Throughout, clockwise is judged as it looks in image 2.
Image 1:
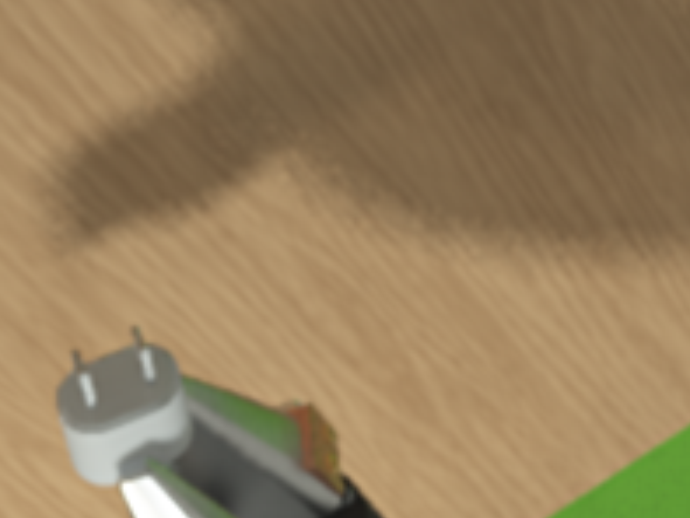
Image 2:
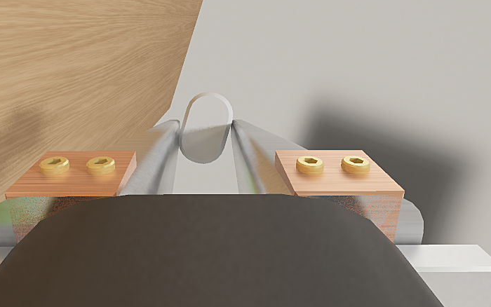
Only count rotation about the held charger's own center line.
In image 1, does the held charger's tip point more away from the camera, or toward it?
Toward
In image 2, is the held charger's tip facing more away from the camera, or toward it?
Away
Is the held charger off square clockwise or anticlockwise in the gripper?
Clockwise
